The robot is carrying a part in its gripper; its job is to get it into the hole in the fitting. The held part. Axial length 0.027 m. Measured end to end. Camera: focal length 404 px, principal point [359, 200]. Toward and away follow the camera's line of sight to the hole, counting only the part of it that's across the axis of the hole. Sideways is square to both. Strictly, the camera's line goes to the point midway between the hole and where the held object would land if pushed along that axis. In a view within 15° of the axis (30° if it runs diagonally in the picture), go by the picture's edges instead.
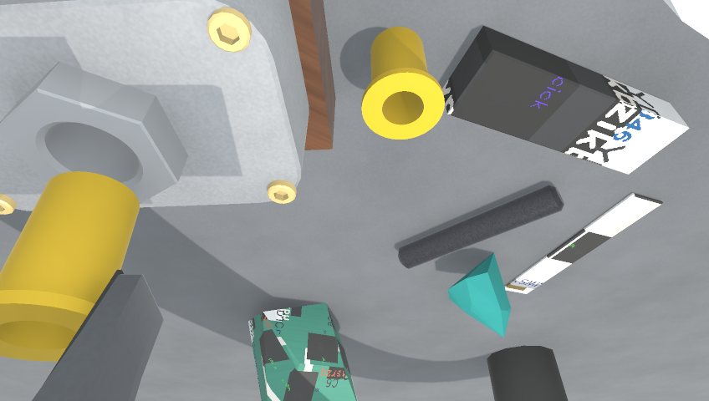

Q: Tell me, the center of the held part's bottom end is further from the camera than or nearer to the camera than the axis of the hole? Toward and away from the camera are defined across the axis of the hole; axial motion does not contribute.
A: further
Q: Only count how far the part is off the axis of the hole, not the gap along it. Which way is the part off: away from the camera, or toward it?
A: away
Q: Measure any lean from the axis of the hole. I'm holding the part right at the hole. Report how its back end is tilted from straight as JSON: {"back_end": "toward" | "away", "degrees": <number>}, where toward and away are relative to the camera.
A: {"back_end": "toward", "degrees": 5}
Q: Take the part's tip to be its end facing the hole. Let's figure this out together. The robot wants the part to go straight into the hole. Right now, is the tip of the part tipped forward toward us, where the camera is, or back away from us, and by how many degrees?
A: Back away from us, 5 degrees.
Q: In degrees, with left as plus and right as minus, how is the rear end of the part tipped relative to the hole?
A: -4°
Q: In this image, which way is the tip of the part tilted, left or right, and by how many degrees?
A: Left, 4 degrees
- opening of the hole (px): [91, 158]
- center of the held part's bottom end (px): [94, 200]
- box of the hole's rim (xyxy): [42, 126, 137, 186]
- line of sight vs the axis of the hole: 54 deg
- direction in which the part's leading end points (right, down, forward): [-0.11, -0.76, 0.64]
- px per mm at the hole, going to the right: 6.2
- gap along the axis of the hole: 5.5 mm
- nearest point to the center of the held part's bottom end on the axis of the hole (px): [78, 180]
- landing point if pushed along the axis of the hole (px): [105, 179]
